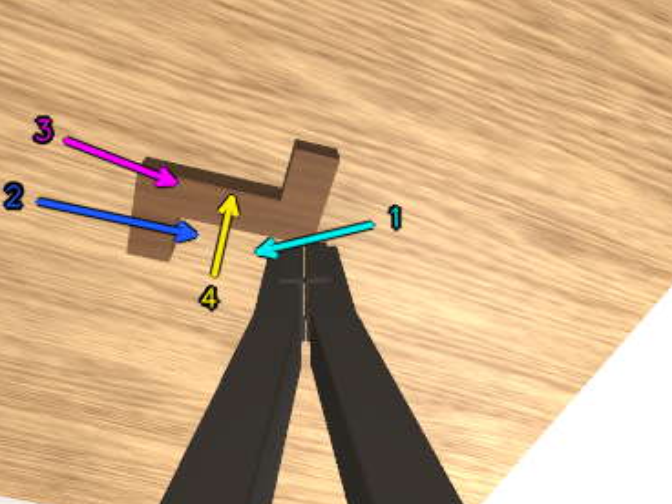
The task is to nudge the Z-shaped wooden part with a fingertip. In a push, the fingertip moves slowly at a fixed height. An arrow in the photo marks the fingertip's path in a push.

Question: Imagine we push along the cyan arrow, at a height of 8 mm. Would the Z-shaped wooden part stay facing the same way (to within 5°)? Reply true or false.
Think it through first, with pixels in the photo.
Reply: The push goes from [370, 224] to [259, 251].
In the photo, it goes mostly left.
The center of mass is at [230, 202].
The push's line passes below the center of mass.
Pushing left, below the center of mass, turns it clockwise.
Answer: false
